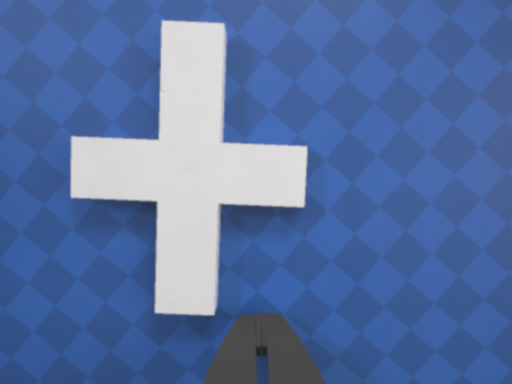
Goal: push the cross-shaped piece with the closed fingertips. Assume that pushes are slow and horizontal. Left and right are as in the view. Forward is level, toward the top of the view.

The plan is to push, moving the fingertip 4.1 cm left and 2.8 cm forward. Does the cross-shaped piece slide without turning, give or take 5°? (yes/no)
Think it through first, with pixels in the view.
The push goes from [260, 317] to [151, 245].
In the view, it goes mostly left.
The center of mass is at [191, 171].
The push's line passes below the center of mass.
Pushing left, below the center of mass, turns it clockwise.
Answer: no

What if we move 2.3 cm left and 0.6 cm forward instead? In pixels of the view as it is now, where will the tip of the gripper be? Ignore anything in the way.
[200, 304]

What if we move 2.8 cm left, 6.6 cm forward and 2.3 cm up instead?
[170, 141]

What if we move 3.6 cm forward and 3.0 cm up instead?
[262, 241]
